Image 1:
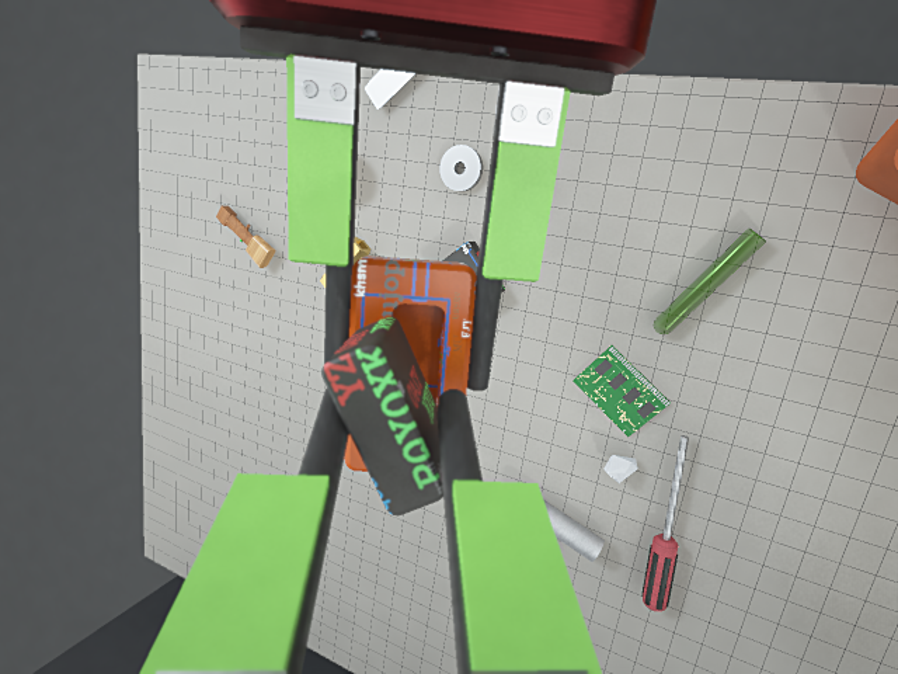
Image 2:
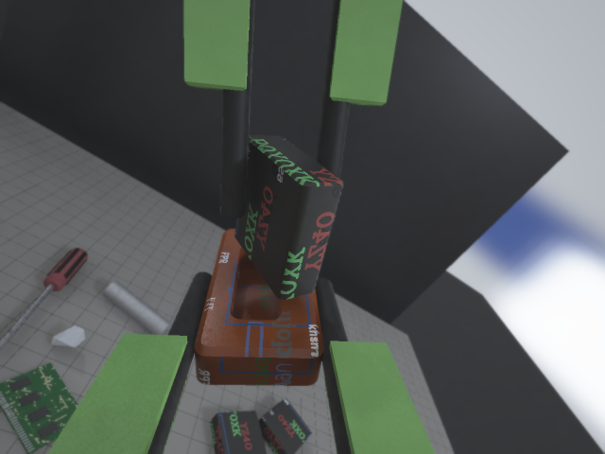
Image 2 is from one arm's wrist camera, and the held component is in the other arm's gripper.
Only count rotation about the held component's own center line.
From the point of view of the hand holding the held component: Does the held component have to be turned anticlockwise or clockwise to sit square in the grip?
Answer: Clockwise
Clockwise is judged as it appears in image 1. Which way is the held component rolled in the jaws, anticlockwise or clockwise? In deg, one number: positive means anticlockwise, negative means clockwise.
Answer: 27
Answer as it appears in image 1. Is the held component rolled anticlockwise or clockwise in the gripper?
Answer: Anticlockwise
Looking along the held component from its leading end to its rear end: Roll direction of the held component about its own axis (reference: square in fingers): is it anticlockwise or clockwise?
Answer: Clockwise
